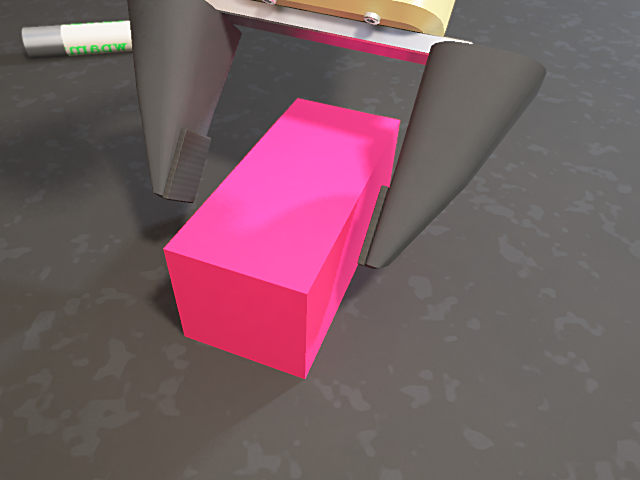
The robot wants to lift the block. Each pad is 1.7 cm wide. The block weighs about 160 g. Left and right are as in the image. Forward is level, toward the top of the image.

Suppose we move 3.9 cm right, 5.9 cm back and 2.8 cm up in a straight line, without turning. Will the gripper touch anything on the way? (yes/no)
yes
